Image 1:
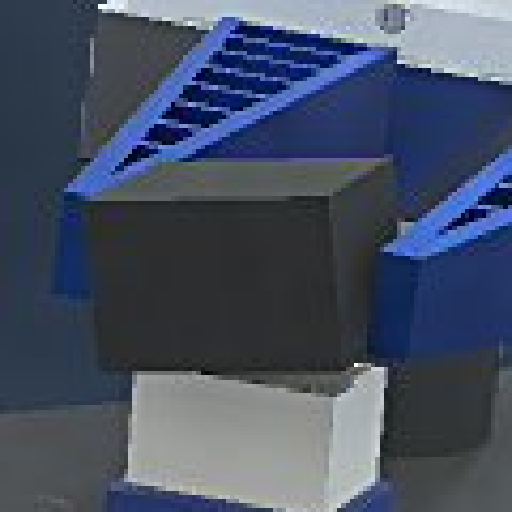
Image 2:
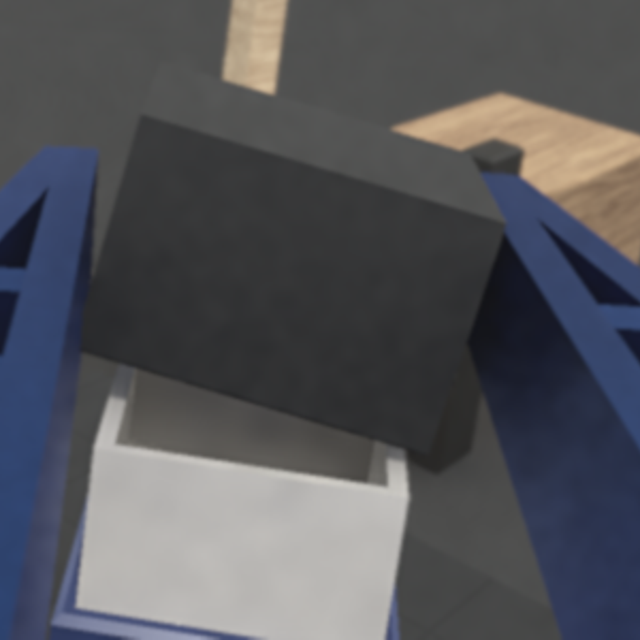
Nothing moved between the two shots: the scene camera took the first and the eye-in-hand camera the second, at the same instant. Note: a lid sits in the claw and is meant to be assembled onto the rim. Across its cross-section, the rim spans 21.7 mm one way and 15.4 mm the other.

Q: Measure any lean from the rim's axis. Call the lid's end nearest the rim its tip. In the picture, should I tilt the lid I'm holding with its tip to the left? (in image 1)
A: Yes
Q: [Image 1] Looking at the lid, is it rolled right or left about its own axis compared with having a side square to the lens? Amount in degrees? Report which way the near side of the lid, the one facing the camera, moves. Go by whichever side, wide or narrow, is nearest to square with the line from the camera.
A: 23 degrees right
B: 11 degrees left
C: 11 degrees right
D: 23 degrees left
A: D
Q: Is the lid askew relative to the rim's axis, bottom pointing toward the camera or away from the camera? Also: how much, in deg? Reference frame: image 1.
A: 1 degree away
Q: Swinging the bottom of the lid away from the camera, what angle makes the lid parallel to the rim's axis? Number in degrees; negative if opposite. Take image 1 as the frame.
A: -1
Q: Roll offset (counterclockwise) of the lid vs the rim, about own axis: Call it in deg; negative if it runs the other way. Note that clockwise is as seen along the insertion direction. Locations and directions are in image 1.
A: 1
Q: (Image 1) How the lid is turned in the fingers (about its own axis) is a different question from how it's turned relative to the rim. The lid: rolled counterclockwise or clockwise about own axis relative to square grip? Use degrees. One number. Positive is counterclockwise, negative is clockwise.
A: -4
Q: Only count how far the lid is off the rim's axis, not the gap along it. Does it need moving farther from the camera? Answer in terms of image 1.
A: Yes.
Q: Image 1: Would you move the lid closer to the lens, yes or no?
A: No
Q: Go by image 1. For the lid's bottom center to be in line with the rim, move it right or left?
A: Right
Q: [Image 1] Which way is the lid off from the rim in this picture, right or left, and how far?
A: Left, 0.8 mm
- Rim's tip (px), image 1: [263, 365]
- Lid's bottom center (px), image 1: [257, 347]
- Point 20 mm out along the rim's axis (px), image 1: [279, 176]
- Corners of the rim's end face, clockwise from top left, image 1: [135, 363], [197, 336], [386, 367], [334, 397]
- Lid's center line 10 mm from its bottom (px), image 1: [247, 252]
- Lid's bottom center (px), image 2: [250, 352]
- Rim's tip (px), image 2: [255, 418]
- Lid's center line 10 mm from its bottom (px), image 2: [288, 230]
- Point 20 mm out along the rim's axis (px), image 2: [291, 161]
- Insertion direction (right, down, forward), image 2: [-0.11, 0.97, 0.23]
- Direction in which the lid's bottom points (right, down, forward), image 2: [-0.28, 0.95, 0.16]
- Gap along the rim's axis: 0.29 cm
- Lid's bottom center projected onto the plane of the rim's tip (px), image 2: [245, 387]
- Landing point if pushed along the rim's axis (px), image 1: [255, 375]
